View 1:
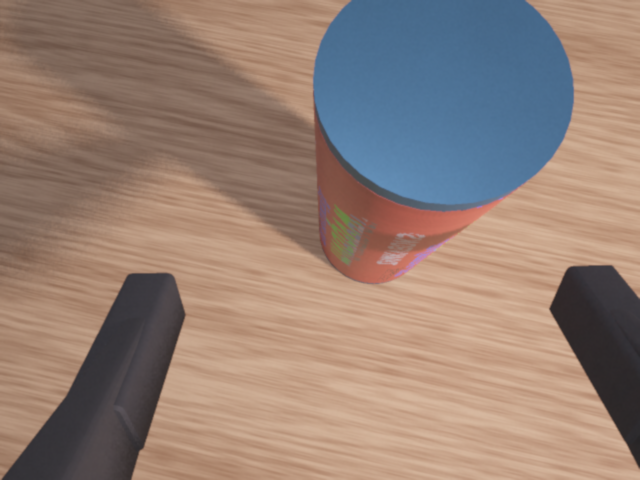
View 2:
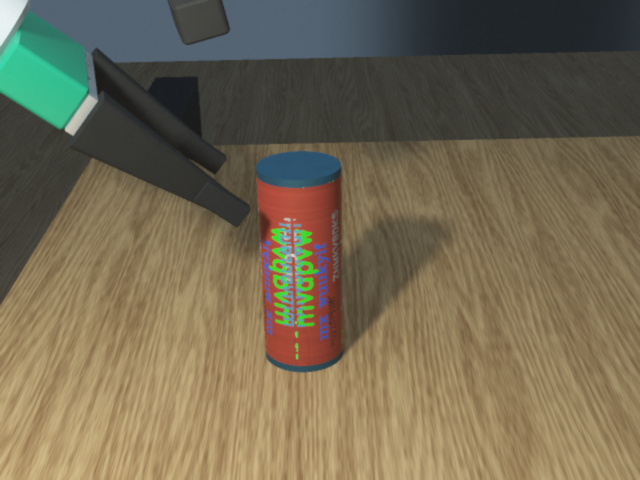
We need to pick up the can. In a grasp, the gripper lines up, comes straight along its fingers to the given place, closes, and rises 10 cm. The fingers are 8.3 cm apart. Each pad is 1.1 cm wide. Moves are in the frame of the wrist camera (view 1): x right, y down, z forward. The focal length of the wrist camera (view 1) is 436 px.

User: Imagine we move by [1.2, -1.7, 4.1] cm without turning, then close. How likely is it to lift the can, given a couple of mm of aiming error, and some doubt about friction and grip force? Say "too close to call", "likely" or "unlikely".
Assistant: too close to call

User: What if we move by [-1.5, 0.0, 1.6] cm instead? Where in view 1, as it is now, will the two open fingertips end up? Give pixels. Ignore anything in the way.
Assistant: [143, 287] and [463, 281]

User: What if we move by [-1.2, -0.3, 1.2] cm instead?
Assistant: [150, 275] and [483, 269]

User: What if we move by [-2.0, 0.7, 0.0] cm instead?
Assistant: [92, 326] and [467, 320]

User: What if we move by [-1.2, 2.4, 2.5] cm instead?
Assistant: [166, 369] and [464, 364]

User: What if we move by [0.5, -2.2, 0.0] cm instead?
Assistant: [203, 196] and [578, 189]

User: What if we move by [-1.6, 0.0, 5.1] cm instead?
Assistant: [181, 276] and [427, 271]
